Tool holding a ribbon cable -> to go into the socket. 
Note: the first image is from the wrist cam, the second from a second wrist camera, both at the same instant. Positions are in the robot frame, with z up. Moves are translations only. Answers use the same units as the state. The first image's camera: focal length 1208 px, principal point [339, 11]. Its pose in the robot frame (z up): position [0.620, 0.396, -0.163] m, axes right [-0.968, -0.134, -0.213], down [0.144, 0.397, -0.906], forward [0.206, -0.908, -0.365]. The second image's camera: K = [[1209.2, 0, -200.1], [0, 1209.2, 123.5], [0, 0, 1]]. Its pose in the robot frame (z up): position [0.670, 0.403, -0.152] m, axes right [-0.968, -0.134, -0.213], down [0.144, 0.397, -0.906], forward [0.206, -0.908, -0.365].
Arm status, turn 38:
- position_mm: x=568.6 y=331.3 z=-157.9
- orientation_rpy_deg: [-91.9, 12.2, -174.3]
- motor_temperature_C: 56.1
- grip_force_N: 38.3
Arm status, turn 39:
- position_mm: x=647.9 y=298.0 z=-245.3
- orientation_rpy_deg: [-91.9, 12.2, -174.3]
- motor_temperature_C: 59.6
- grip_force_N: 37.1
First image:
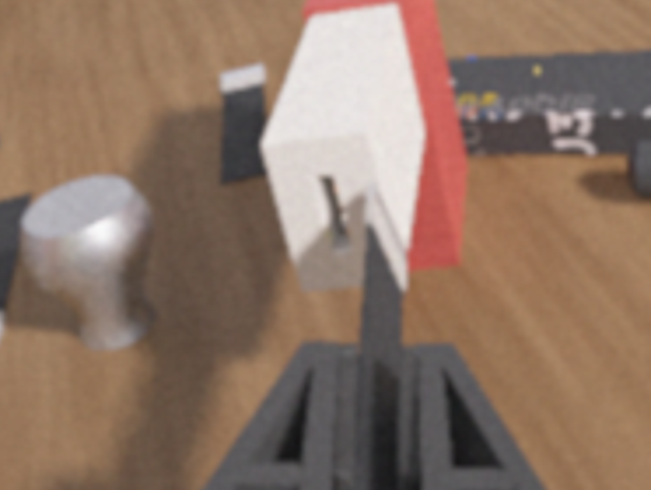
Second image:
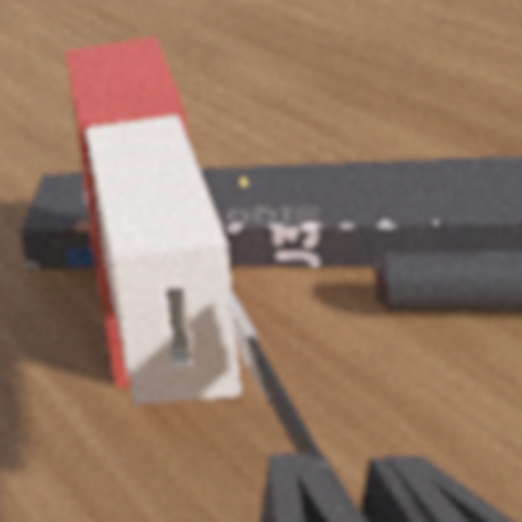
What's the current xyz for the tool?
x=647.9 y=298.0 z=-245.3
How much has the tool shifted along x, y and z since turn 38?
x=79.3 y=-33.3 z=-87.4
